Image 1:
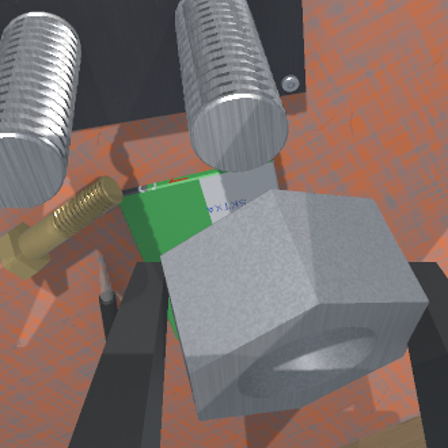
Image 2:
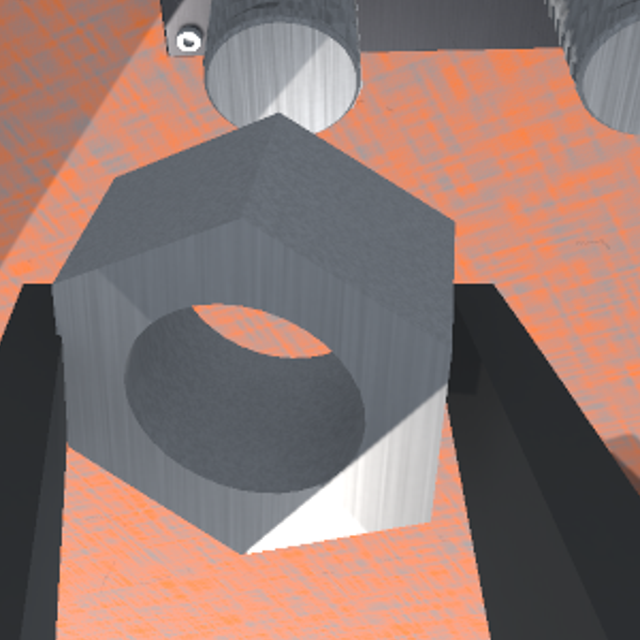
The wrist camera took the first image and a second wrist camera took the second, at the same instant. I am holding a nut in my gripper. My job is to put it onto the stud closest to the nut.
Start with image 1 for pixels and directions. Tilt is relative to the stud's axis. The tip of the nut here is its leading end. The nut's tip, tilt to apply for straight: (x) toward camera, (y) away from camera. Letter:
y
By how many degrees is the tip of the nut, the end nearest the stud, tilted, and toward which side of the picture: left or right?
7° to the left
